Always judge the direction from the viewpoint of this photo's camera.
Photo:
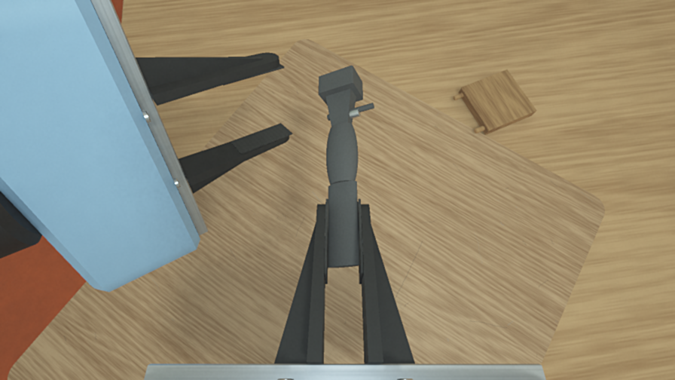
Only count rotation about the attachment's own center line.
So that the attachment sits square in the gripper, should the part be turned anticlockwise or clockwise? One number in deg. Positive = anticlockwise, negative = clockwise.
-25
